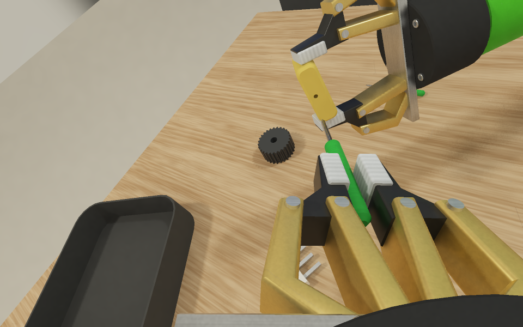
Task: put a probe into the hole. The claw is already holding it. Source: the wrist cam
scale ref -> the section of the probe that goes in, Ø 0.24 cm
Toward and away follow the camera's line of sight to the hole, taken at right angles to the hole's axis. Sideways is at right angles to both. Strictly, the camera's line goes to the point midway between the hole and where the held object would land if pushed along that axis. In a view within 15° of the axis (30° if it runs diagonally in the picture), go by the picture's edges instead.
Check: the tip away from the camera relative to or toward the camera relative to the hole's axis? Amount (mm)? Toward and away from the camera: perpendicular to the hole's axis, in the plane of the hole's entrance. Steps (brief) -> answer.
Tip at (322, 119), hole at (316, 96)
Gap along the axis ≈ 29.3 mm
Pushed straight in, it lands at (314, 98)
Its miss has a component of 0.9 px away from the camera
Scale that way ≈ 1.41 px/mm
Offset = 0.9 / 1.41 = 0.6 mm
So: Away, 0.6 mm
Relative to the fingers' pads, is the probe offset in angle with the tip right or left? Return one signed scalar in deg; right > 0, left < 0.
0
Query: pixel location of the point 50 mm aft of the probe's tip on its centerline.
(342, 173)
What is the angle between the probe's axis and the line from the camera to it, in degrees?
30°
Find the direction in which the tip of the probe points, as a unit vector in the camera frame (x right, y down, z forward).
[0.00, -0.59, 0.81]
